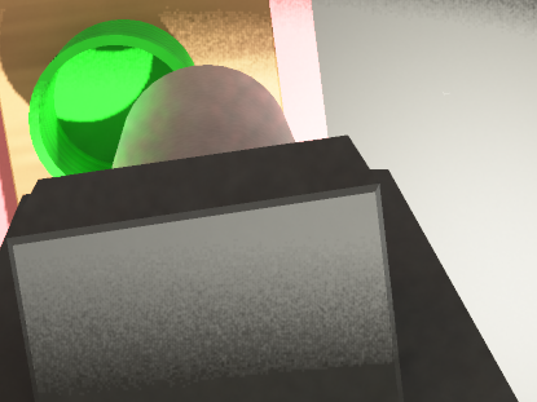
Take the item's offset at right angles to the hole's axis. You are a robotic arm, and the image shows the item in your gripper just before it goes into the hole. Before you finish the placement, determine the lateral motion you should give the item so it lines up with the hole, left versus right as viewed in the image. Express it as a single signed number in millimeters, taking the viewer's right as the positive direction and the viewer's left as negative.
-16.3 mm
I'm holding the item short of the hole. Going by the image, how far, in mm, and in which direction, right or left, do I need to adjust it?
16.3 mm, left
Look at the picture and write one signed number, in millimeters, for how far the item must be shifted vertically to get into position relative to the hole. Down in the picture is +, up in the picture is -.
+1.1 mm
